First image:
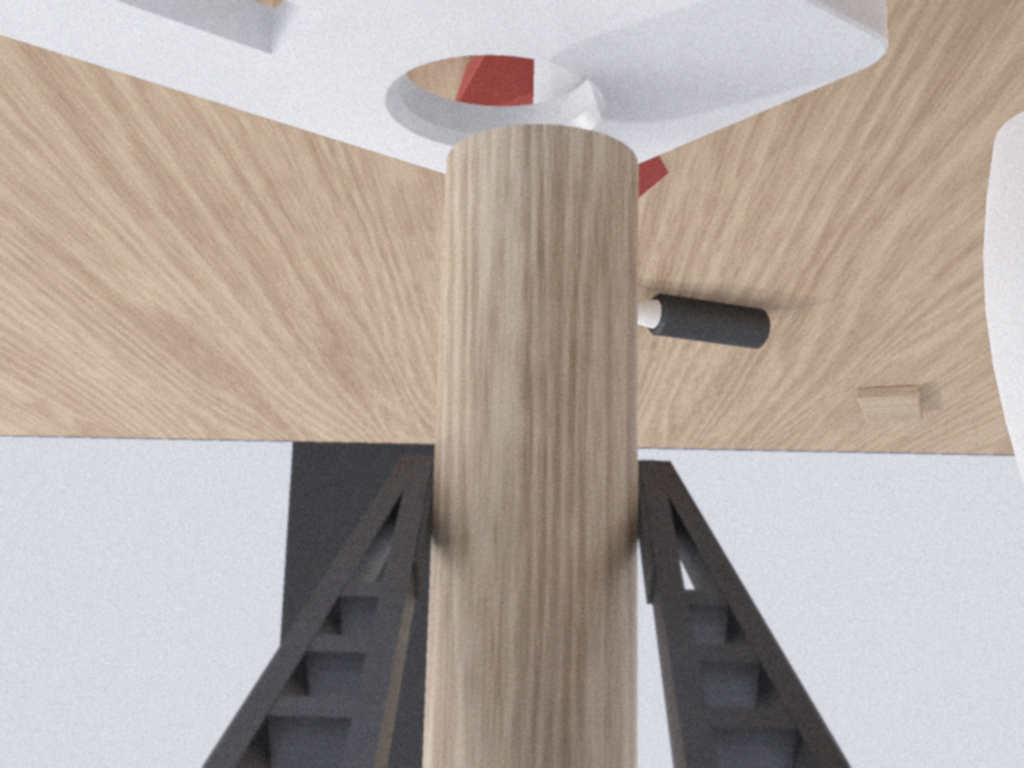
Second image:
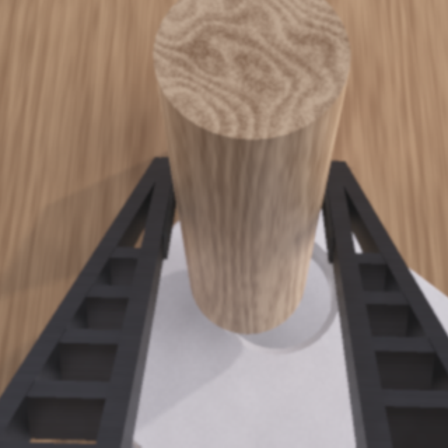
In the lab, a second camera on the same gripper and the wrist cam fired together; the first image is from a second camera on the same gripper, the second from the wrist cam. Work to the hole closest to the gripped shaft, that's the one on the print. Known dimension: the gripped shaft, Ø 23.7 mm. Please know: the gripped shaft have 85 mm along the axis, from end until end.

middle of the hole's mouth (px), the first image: (495, 107)
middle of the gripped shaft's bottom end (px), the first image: (542, 165)
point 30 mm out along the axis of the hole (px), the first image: (488, 339)
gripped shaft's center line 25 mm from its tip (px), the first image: (538, 361)
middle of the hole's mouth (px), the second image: (275, 289)
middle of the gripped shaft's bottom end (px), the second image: (247, 276)
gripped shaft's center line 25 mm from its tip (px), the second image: (248, 232)
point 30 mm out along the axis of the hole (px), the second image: (281, 237)
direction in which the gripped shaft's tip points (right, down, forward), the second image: [0.01, 0.48, 0.87]
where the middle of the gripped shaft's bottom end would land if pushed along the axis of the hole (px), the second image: (247, 288)
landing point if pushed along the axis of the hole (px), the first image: (543, 108)
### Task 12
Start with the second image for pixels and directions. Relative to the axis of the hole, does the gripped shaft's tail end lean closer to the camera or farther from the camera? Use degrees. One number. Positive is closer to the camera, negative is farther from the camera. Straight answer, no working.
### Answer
+1
